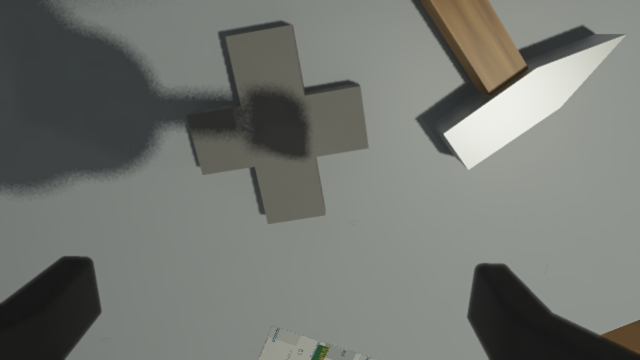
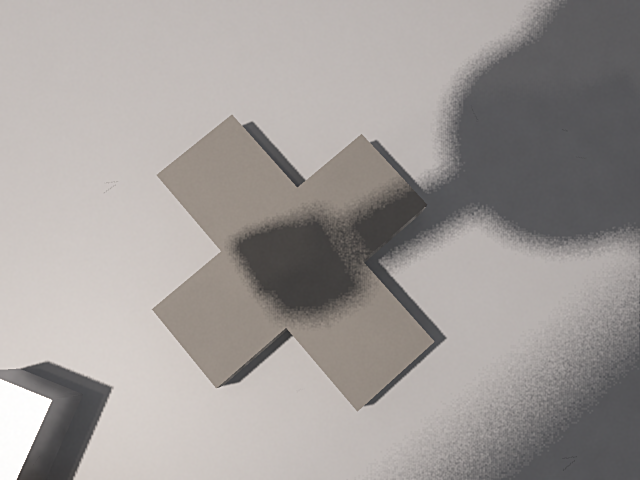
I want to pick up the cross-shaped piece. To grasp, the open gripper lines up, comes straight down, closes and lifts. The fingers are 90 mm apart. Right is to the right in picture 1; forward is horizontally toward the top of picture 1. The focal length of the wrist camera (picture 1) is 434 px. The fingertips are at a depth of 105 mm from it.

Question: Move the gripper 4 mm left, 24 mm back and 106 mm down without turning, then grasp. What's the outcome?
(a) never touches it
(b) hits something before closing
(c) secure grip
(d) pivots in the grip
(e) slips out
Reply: c

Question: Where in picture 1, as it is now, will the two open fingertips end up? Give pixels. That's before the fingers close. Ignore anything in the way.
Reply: (202, 207) and (385, 210)
